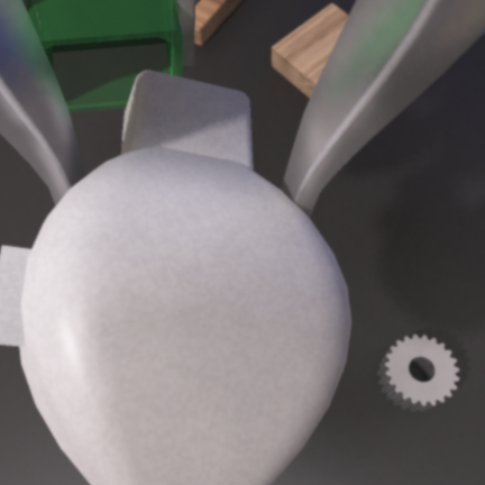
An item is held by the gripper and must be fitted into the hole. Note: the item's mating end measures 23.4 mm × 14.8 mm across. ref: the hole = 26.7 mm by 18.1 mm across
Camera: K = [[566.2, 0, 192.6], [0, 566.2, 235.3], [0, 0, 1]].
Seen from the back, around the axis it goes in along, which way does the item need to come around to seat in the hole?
Counterclockwise
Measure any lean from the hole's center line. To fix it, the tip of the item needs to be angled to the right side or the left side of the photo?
It needs to be angled to the left side.
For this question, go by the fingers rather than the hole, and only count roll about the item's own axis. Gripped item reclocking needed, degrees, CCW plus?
+17°
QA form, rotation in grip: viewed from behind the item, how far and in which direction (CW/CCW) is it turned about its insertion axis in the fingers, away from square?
17° CW
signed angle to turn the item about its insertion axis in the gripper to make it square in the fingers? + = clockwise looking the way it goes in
-17°
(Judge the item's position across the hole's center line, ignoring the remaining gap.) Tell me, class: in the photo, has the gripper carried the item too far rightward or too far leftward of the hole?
It has carried it too far rightward.
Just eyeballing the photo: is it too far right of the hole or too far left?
It's too far right.
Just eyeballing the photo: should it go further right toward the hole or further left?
It should go further left.
